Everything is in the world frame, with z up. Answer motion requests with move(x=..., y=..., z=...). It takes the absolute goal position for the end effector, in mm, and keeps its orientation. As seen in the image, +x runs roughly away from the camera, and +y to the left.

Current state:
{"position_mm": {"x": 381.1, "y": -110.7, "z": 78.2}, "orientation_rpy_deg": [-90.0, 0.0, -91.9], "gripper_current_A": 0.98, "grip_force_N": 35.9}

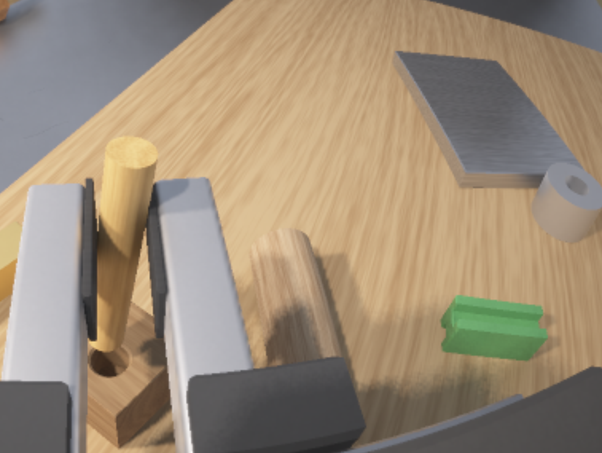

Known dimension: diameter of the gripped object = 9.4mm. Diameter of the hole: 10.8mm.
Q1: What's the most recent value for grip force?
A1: 35.9 N
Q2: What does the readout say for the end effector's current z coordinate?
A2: 78.2
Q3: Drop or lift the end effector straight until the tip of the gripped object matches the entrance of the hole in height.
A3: move(x=381.1, y=-110.7, z=66.4)
